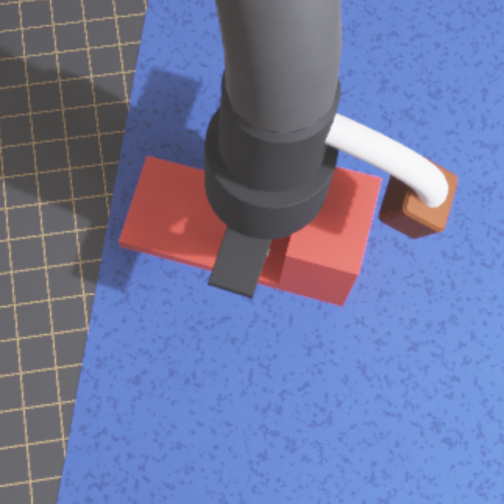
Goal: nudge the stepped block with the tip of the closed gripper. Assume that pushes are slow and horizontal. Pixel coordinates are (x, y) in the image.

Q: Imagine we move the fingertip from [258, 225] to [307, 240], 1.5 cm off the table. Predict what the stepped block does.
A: It slides along with almost no turn.
